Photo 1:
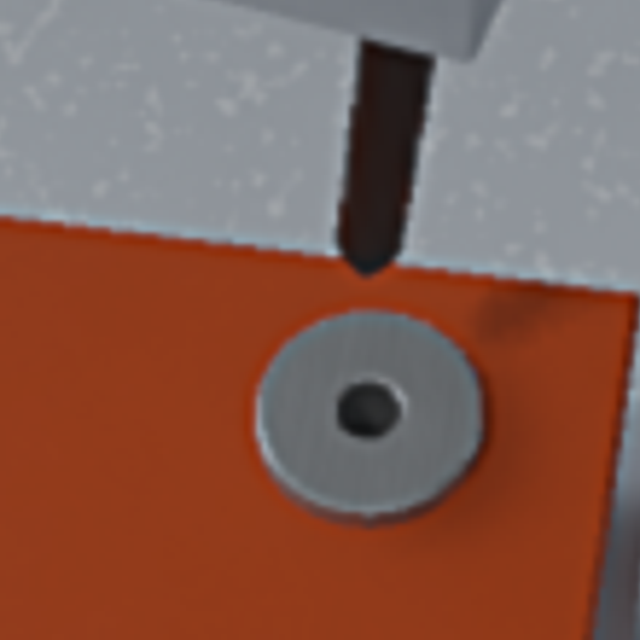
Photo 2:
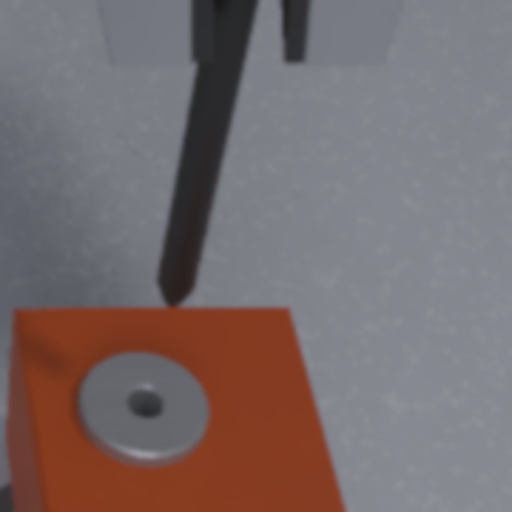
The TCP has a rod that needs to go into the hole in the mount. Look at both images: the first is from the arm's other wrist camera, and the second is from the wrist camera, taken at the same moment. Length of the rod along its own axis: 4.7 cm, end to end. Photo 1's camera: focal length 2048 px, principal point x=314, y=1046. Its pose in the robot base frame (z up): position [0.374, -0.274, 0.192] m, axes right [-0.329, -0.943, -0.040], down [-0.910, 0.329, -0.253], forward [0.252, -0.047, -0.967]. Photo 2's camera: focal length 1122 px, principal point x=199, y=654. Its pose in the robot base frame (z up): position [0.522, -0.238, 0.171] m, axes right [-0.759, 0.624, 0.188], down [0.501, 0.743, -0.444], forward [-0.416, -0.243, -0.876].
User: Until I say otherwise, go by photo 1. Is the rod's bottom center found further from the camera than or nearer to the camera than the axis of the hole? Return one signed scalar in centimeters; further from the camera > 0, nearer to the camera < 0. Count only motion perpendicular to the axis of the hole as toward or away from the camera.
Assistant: 0.0
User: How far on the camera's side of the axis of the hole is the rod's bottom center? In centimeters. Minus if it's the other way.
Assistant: 0.0
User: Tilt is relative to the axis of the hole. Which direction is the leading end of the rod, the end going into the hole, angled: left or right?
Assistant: left
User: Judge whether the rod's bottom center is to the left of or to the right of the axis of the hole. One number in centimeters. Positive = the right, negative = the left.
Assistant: 0.0
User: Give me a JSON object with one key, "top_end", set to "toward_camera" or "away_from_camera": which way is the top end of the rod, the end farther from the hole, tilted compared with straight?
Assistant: {"top_end": "toward_camera"}
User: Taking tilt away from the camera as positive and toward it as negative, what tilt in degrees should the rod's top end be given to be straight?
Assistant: +2°
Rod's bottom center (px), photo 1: x=365, y=264
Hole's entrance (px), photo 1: x=369, y=407
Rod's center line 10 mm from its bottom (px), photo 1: x=380, y=165
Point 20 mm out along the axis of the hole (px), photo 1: x=364, y=231
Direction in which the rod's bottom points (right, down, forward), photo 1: [-0.06, 0.22, 0.97]
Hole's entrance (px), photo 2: x=145, y=401
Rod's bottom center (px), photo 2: x=171, y=302
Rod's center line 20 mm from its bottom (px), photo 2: x=205, y=139
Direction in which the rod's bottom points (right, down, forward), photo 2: [-0.18, 0.54, 0.82]
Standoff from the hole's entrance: 1.7 cm
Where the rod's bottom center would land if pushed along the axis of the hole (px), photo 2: x=149, y=400
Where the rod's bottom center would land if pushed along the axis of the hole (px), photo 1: x=369, y=413
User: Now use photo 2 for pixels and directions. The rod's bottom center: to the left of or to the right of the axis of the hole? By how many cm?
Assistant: 0.0 cm
